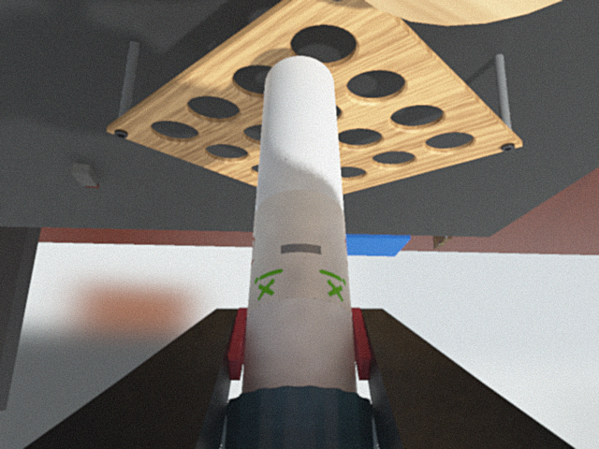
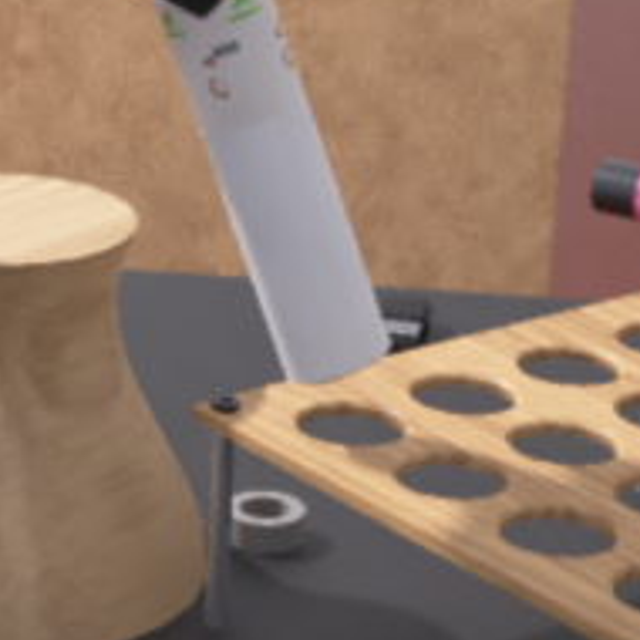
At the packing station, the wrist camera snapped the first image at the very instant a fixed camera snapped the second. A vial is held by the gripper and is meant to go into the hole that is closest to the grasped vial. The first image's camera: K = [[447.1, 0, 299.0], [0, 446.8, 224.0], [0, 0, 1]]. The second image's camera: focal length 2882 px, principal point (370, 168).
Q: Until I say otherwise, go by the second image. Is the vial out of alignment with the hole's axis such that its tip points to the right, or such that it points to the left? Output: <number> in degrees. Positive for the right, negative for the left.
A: 22

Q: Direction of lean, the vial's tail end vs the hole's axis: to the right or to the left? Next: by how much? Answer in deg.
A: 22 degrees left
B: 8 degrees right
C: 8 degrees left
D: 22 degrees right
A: A

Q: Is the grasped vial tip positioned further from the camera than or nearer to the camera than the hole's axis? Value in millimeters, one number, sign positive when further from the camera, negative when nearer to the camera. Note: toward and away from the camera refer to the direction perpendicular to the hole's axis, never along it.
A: -8.0

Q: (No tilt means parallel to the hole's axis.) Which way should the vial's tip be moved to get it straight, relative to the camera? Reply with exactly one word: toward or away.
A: away

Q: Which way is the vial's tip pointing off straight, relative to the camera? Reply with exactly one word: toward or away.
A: toward
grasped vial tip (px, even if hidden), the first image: (299, 85)
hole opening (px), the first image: (323, 49)
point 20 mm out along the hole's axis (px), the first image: (322, 98)
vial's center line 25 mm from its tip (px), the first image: (299, 133)
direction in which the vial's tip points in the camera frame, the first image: [0.00, -0.79, 0.61]
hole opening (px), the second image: (352, 423)
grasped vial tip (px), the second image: (340, 364)
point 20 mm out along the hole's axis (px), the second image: (357, 340)
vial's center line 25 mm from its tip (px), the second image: (303, 260)
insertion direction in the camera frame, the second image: [-0.06, 0.95, 0.30]
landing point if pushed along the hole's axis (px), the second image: (335, 436)
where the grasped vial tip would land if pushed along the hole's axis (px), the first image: (300, 43)

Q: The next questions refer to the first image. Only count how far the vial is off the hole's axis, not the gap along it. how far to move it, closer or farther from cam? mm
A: farther, 3.2 mm
